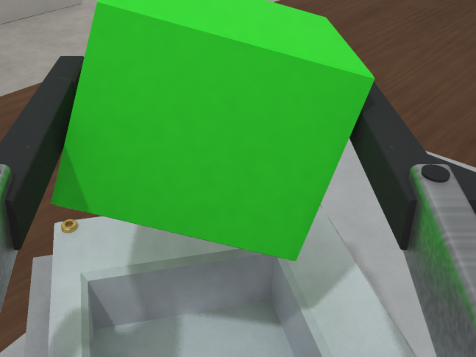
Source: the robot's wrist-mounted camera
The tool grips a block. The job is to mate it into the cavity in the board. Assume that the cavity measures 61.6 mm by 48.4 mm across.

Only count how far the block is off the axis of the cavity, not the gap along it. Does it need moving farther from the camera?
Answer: No.
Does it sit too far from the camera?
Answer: Yes.
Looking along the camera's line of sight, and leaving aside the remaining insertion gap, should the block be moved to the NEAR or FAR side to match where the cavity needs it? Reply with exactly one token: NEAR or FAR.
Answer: NEAR
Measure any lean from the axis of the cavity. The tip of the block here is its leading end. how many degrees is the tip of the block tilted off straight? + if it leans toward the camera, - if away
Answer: +3°
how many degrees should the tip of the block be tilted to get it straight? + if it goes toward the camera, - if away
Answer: -3°
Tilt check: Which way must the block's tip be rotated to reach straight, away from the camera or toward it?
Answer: The tip must be rotated 3° away from the camera.
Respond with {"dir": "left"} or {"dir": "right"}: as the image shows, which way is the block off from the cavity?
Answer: {"dir": "left"}
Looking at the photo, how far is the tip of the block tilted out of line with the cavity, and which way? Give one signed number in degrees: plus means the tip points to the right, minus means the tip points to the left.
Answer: -16°
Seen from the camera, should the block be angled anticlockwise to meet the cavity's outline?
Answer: Yes
